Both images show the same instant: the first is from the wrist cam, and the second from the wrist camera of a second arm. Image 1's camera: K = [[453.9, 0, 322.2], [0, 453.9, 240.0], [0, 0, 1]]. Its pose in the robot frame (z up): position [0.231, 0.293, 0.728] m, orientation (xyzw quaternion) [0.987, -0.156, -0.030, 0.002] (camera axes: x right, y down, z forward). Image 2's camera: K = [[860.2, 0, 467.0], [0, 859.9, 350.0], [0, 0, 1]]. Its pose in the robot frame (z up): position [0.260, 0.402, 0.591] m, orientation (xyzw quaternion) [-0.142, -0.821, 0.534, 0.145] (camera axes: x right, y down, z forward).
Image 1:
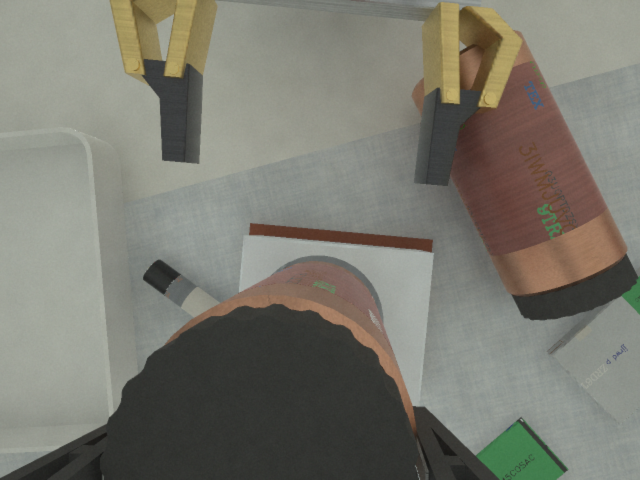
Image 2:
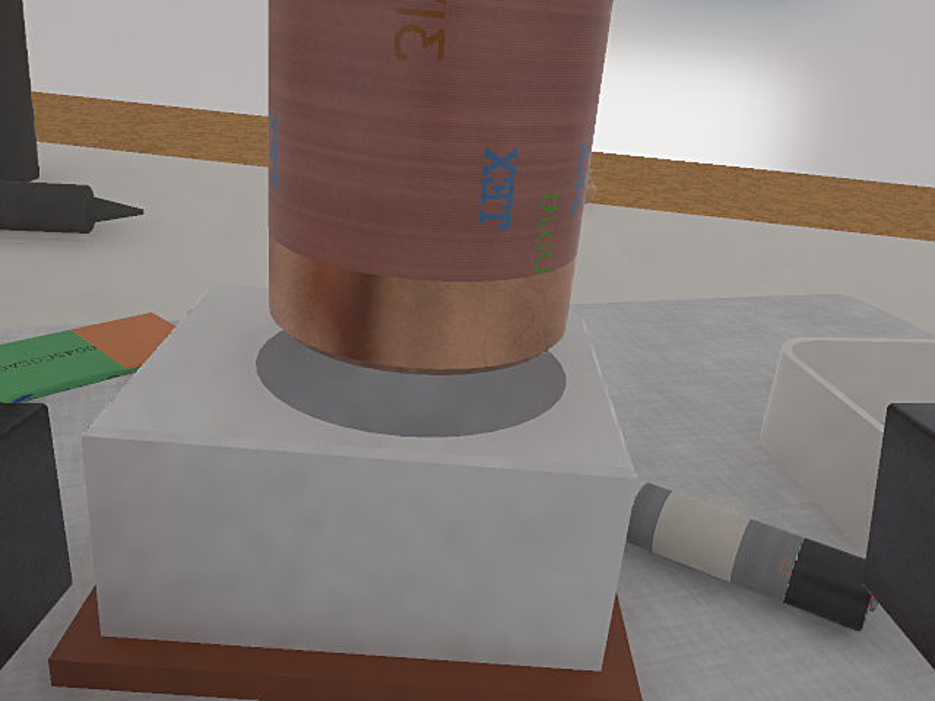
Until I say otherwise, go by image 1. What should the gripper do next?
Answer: It's lined up and straight, so slide it straight in.
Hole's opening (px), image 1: (317, 320)
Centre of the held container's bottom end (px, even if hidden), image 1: (315, 324)
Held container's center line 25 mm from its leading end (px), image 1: (310, 337)
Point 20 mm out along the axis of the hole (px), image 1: (314, 329)
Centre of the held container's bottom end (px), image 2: (418, 318)
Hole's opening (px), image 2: (413, 362)
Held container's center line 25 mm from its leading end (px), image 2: (428, 186)
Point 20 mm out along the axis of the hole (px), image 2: (420, 263)
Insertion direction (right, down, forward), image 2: [-0.09, 0.92, 0.39]
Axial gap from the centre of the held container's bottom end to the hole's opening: 9.2 mm
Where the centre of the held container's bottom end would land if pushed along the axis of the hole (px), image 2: (415, 362)
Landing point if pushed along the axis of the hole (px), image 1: (316, 320)
